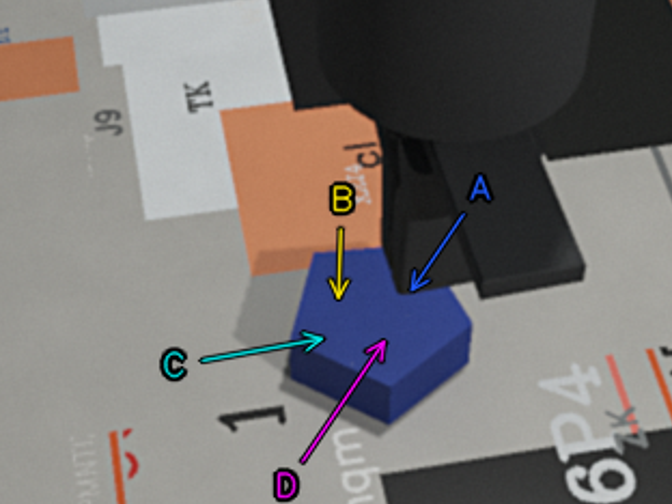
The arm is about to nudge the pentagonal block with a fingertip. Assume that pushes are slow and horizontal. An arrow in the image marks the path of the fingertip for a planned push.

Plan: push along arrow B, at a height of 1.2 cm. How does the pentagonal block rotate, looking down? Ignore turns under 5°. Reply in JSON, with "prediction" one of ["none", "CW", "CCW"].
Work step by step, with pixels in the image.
The push goes from [340, 228] to [338, 297].
In the image, it goes mostly down.
The center of mass is at [377, 328].
The push's line passes left of the center of mass.
Pushing down, left of the center of mass, turns it counterclockwise.
Answer: {"prediction": "CCW"}
